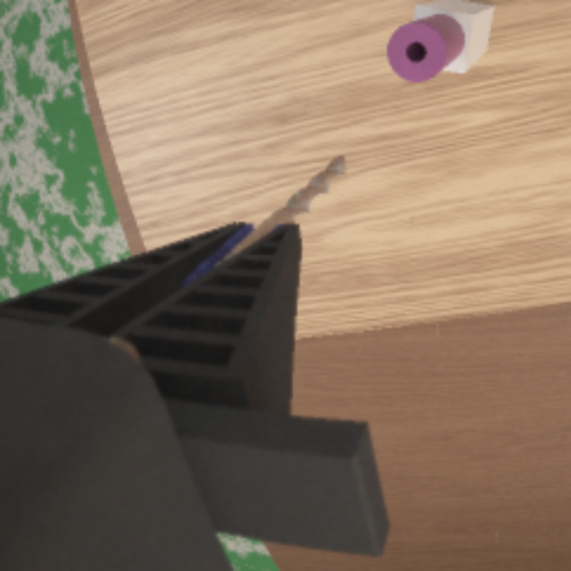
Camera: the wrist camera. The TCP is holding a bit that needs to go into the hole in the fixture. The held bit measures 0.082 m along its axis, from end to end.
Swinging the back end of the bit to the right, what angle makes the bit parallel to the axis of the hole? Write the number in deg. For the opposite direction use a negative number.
0

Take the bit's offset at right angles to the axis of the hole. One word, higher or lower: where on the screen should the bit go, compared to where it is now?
higher

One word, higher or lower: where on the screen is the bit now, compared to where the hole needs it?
lower
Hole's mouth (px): (416, 52)
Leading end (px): (341, 165)
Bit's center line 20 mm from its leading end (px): (319, 186)
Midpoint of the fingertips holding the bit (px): (267, 234)
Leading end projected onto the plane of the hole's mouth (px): (356, 151)
